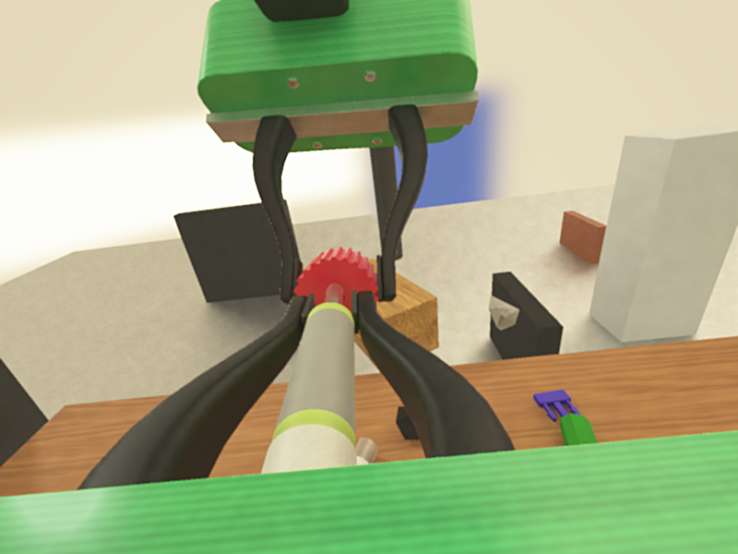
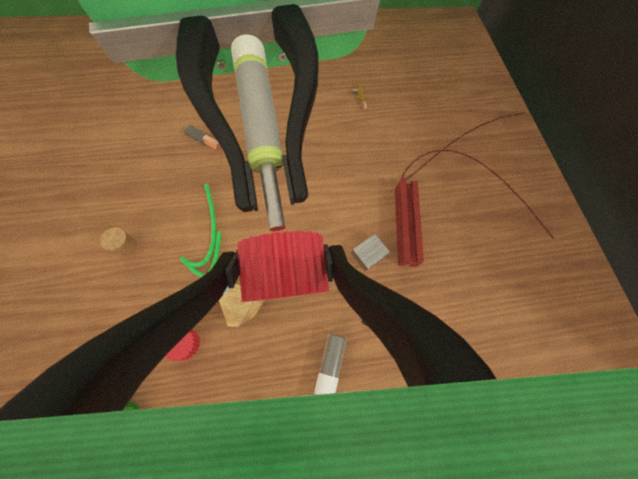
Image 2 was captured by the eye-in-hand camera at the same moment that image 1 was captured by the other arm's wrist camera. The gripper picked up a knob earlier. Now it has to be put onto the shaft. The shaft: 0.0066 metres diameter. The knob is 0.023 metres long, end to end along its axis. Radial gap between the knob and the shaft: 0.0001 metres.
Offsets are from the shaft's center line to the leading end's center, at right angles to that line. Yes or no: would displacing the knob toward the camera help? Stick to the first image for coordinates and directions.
Yes

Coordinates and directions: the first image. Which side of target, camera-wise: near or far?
Far.

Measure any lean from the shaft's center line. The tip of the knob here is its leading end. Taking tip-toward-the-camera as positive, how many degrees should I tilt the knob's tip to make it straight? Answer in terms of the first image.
-2.5 degrees

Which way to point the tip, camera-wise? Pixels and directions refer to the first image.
Away from the camera.

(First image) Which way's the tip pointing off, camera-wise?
Toward the camera.

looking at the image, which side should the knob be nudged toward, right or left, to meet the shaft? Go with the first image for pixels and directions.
left

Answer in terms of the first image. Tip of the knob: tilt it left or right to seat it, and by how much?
Right by 4.6°

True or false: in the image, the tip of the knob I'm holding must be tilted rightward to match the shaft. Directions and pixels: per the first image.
True

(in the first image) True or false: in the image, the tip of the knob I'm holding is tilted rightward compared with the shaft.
False
